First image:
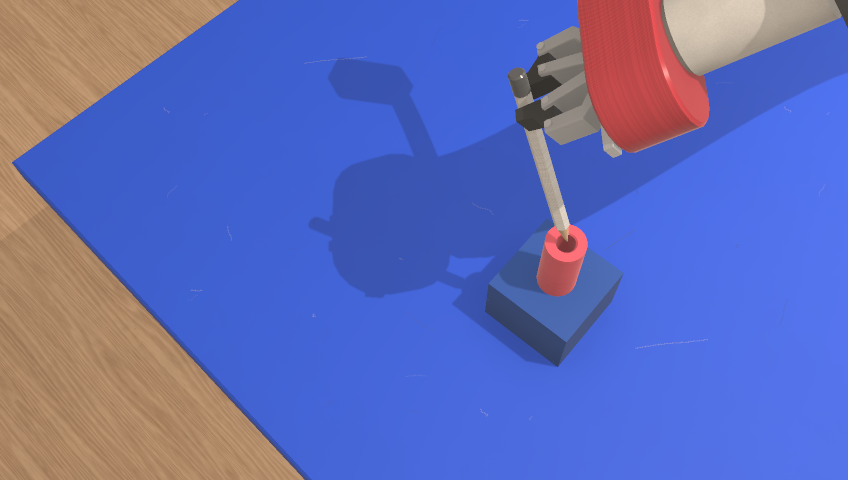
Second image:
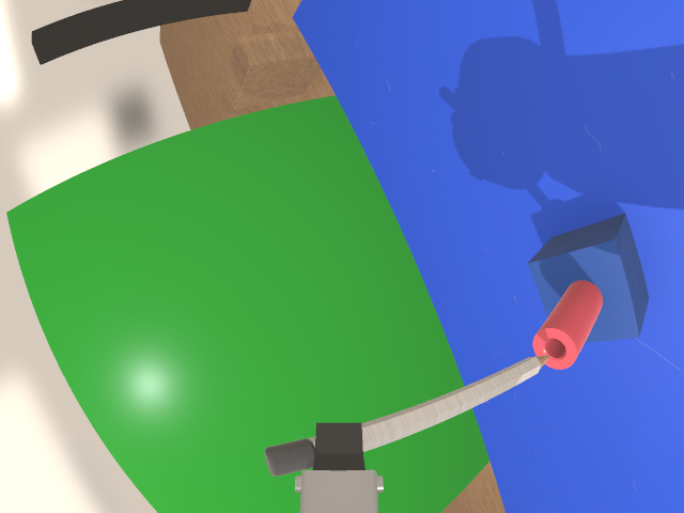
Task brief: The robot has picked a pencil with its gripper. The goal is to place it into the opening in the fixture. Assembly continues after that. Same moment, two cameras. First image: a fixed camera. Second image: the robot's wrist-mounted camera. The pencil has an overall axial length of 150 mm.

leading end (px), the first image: (567, 241)
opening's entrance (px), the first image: (566, 242)
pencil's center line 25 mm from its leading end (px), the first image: (559, 217)
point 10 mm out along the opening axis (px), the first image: (568, 235)
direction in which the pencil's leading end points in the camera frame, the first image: [0.29, 0.61, 0.74]
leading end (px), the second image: (549, 356)
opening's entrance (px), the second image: (554, 349)
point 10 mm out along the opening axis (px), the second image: (547, 360)
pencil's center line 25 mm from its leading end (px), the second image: (524, 369)
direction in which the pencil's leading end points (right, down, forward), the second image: [0.91, -0.07, 0.41]
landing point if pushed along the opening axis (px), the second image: (552, 350)
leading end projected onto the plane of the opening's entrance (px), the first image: (566, 244)

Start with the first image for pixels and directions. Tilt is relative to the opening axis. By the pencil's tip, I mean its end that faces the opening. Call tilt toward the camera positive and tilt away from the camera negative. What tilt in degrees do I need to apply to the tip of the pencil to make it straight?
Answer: -7°

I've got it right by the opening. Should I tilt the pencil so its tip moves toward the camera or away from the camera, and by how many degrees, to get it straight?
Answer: Tip away from the camera, 7°

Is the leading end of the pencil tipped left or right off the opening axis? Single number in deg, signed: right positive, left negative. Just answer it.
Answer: +20

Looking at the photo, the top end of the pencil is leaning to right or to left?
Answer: left

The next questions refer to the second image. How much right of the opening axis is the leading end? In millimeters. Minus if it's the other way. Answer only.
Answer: -0.4
